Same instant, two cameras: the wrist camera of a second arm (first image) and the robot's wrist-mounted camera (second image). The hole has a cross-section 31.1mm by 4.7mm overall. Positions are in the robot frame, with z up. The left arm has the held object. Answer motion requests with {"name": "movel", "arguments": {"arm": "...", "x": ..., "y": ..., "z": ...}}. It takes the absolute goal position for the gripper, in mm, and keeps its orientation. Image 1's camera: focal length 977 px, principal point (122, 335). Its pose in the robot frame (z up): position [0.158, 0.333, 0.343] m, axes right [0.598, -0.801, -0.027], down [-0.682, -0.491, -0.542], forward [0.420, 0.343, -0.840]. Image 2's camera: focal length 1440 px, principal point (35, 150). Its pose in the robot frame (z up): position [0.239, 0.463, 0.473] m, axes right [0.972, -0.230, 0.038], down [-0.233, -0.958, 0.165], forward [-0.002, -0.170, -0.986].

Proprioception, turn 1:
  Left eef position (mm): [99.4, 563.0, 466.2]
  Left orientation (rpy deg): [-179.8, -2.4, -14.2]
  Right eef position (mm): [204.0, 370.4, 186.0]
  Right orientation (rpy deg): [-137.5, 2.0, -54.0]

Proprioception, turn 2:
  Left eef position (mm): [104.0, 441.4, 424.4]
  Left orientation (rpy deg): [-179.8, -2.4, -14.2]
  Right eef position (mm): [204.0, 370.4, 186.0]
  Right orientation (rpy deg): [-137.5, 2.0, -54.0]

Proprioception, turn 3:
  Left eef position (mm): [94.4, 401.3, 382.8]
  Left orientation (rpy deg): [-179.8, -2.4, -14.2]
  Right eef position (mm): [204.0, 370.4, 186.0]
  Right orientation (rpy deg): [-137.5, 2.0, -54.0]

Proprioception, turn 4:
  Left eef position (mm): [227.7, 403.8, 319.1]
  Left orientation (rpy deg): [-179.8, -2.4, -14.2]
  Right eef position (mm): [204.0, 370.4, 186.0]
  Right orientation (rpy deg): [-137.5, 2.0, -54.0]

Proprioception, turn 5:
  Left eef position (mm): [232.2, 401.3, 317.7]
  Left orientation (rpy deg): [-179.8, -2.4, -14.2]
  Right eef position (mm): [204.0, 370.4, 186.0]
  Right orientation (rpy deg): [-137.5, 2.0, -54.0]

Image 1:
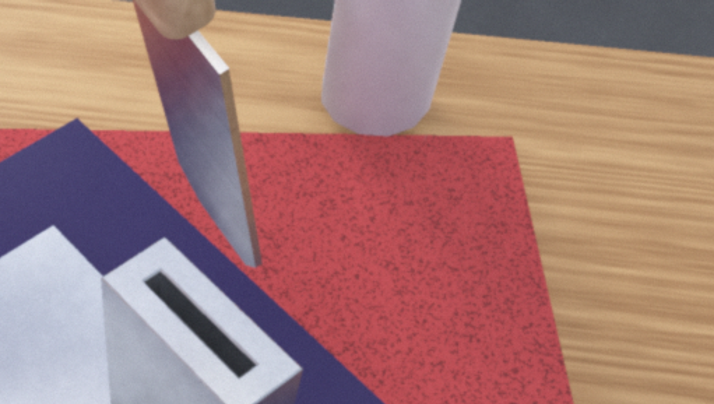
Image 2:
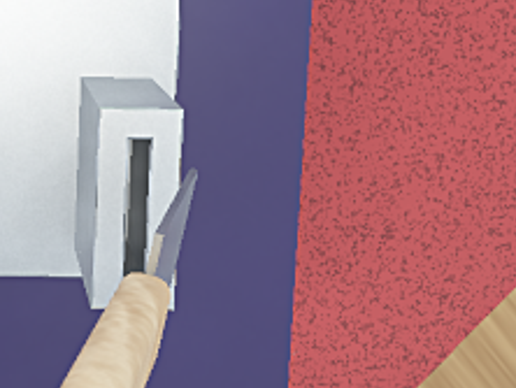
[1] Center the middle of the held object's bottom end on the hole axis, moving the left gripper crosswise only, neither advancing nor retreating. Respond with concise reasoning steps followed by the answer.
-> Now at [232.2, 401.3, 317.7]
Move by [-6.8, 0.3, 0.0]
x: 232.2 - 6.8 = 225.4
y: 401.3 + 0.3 = 401.6
z: 317.7 + 0.0 = 317.7
So: {"name": "movel", "arguments": {"arm": "left", "x": 225.4, "y": 401.6, "z": 317.7}}
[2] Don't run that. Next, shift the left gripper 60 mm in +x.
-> {"name": "movel", "arguments": {"arm": "left", "x": 292.2, "y": 401.3, "z": 317.7}}
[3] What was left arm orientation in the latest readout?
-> [-179.8, -2.4, -14.2]
